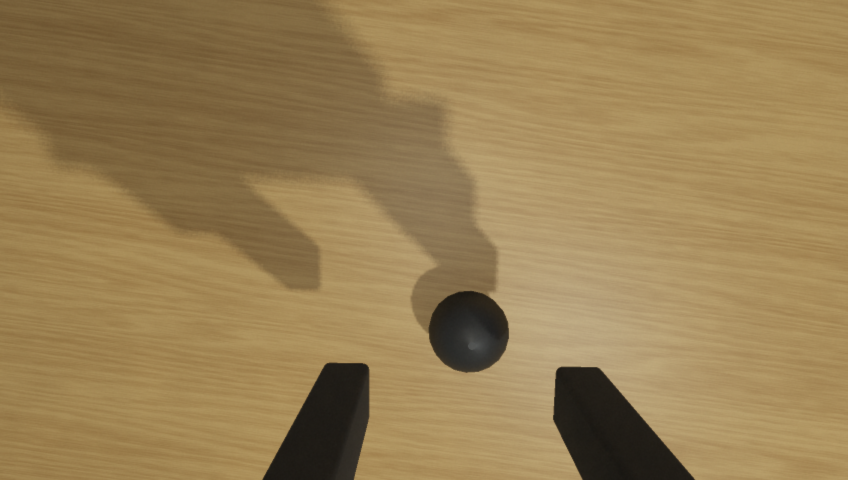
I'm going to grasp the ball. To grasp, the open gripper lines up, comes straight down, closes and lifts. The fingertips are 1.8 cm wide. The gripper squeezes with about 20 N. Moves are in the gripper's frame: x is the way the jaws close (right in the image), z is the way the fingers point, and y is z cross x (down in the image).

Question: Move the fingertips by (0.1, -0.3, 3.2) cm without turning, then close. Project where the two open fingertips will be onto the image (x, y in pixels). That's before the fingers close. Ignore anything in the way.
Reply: (384, 342) and (534, 345)

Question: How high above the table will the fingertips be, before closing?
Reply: 2.9 cm

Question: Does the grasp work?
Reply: No
